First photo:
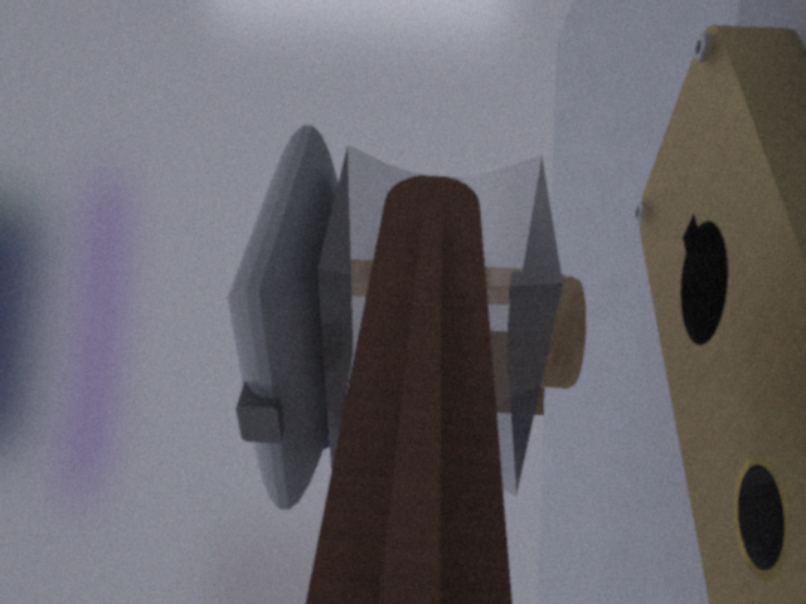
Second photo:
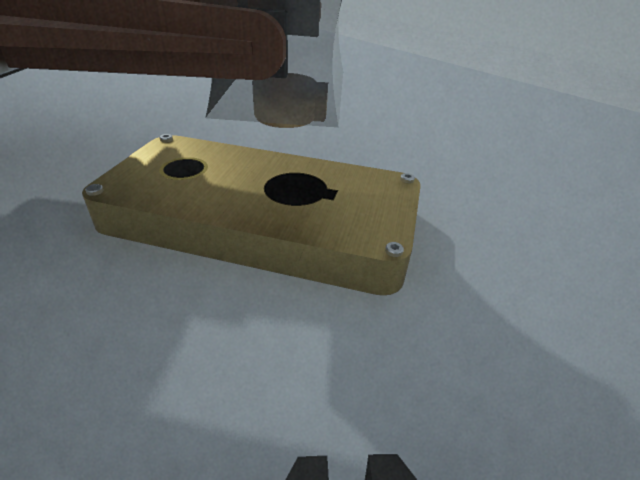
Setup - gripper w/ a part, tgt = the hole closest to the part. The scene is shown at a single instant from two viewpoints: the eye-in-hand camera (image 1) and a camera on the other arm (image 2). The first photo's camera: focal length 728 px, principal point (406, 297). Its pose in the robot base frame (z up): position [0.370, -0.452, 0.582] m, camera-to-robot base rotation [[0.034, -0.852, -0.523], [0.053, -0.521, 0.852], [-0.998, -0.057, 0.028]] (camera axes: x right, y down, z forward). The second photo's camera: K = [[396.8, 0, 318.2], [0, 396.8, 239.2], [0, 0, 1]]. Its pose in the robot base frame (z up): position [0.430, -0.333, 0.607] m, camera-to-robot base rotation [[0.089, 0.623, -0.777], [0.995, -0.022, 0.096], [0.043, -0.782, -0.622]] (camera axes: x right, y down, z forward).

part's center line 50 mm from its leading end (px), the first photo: (325, 318)
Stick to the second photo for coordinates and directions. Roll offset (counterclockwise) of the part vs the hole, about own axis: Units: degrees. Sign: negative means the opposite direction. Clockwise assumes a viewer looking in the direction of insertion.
11
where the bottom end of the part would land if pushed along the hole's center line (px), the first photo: (693, 339)
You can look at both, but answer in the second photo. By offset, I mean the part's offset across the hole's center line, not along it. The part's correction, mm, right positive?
3.9 mm
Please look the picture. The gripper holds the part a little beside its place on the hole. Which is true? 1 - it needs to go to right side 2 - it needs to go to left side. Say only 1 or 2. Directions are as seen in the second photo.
1
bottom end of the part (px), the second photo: (285, 116)
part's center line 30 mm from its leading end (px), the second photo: (284, 23)
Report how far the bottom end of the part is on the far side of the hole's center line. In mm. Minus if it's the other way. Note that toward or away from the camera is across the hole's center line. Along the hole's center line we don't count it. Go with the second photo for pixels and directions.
10.9
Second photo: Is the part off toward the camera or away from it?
away
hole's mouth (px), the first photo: (702, 283)
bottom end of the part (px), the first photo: (574, 332)
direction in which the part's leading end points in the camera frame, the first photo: [1.00, 0.06, -0.03]
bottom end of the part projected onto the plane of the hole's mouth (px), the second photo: (285, 173)
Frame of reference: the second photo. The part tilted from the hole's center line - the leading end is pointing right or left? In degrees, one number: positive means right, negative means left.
0
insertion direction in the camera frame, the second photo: [-0.04, 0.78, 0.62]
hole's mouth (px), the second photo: (295, 188)
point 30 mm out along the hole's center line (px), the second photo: (296, 110)
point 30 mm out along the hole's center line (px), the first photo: (547, 274)
